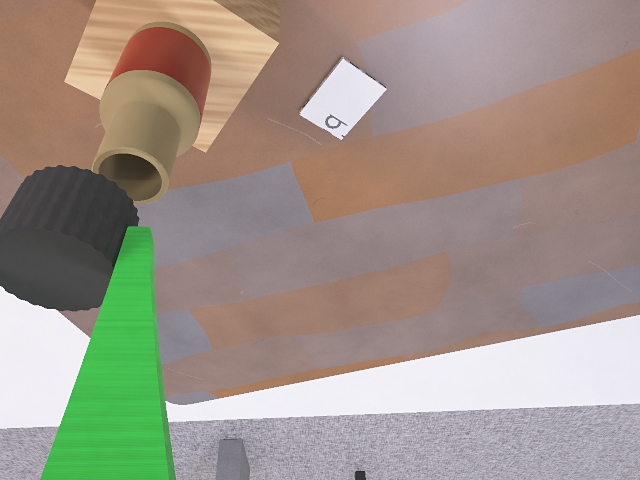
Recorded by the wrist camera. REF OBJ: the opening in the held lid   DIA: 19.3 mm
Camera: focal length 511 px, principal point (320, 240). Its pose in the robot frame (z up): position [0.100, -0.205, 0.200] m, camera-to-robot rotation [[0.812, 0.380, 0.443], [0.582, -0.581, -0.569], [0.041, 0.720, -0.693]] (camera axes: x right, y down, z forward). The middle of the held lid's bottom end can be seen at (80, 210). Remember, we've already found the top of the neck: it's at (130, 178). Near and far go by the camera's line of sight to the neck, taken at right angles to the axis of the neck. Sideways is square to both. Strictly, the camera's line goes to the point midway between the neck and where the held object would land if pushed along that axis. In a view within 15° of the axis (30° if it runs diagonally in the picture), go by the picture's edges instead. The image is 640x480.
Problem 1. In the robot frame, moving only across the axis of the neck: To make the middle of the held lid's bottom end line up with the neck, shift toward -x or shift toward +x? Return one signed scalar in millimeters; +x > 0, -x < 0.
+7.1

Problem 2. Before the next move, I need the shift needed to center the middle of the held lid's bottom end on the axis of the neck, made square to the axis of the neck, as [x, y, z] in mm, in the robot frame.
[7.1, 2.9, 0.0]

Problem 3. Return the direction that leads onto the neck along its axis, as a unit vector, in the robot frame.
[0.00, 0.00, -1.00]
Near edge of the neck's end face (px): (141, 151)
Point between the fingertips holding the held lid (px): (70, 232)
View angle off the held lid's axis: 47°
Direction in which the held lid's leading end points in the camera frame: [-0.03, -0.71, 0.70]
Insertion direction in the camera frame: [-0.04, -0.72, 0.69]
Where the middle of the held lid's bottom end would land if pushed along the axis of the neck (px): (96, 173)
